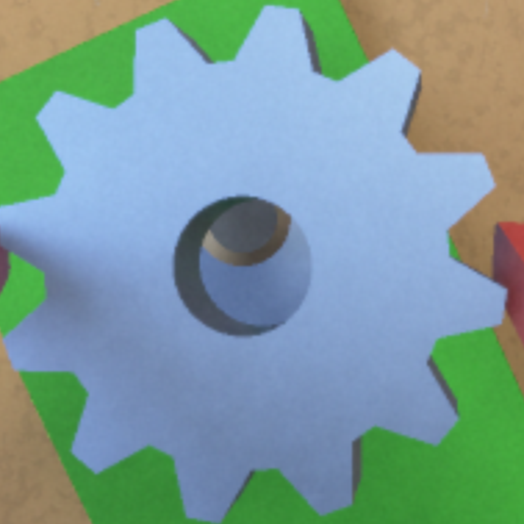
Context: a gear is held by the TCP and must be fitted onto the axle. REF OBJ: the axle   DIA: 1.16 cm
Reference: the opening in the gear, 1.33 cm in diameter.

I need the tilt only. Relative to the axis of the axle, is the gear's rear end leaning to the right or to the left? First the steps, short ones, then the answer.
Leading end at (262, 262)
10 mm back along its center line: (248, 265)
If it were straight, that would be at (262, 266)
The difference has a component of 14.4 px to the left
At about 10.3 px/mm, that's 14.4 / 10.3 = 1.4 mm
Its rear end leans asin(1.4 / 10) = 8° that way, so its leading end points to the right
=> left
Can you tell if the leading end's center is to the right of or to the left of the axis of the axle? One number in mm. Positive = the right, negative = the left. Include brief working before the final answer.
Leading end at (262, 262), axle at (242, 218)
Gap along the axis ≈ 17.4 mm
Pushed straight on, it lands at (261, 256)
Its miss has a component of 18.9 px to the right
Scale that way ≈ 8.47 px/mm
Offset = 18.9 / 8.47 = 2.2 mm
=> 2.2
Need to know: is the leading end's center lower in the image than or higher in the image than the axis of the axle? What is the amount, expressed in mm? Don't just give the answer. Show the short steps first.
Leading end at (262, 262), axle at (242, 218)
Gap along the axis ≈ 17.4 mm
Pushed straight on, it lands at (261, 256)
Its miss has a component of 38.5 px toward the bottom of the picture
Scale that way ≈ 8.45 px/mm
Offset = 38.5 / 8.45 = 4.6 mm
=> lower, 4.6 mm
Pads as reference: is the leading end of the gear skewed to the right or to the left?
right
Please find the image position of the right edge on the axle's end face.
(277, 218)
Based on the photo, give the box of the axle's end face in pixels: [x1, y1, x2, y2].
[207, 183, 277, 252]
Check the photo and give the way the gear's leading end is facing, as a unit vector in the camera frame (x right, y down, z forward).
[0.12, 0.08, 0.99]
